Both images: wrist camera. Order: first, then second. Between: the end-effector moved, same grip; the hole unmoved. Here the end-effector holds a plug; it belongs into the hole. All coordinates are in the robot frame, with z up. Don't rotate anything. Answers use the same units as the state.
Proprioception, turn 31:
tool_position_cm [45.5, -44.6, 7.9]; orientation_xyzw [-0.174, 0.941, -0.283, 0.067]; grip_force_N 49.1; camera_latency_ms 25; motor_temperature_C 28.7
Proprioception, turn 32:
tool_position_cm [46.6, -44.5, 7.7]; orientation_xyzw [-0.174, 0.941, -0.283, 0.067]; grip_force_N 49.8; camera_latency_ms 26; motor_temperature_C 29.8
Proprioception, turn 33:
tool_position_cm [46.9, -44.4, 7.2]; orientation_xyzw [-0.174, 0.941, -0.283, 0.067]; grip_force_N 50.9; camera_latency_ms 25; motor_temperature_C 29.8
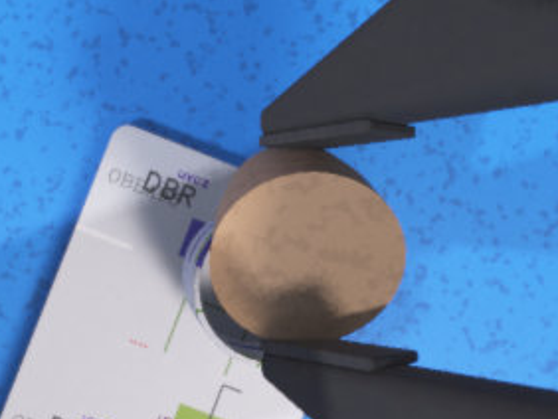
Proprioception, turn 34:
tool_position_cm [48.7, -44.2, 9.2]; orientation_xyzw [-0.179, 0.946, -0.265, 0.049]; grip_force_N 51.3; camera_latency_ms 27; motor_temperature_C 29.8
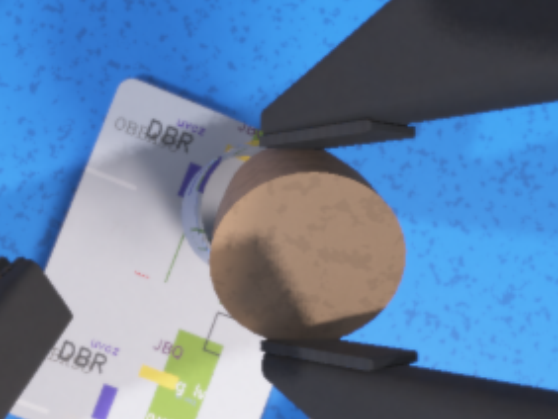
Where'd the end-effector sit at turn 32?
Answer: [46.6, -44.5, 7.7]
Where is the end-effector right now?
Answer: [48.7, -44.2, 9.2]
